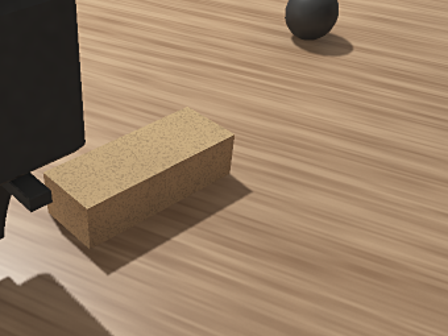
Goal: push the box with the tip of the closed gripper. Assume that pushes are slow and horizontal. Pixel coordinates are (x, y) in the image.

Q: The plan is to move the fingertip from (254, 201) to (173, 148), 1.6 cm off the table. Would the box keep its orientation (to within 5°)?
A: No.
